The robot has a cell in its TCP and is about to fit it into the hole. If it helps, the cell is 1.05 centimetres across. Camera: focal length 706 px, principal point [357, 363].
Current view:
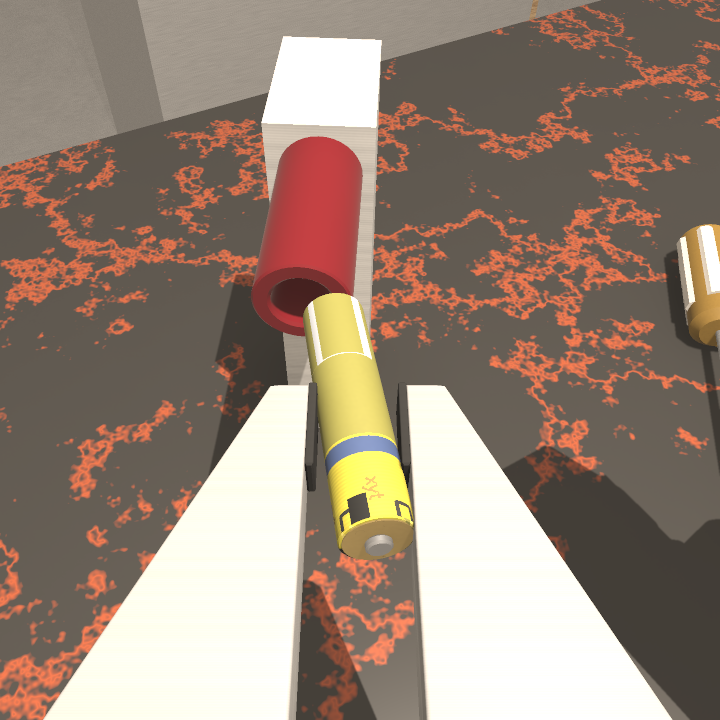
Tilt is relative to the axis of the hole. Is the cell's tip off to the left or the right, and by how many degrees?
The left, 11°
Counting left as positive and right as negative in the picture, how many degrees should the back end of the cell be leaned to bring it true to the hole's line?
11°
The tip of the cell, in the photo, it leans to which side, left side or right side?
left
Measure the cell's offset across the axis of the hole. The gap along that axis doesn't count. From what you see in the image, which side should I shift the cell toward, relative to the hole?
The left
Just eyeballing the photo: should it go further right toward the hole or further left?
It should go further left.
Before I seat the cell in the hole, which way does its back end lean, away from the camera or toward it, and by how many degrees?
Toward the camera, by 6 degrees.
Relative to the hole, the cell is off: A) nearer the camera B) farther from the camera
A
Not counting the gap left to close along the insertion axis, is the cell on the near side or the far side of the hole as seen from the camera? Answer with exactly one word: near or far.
near
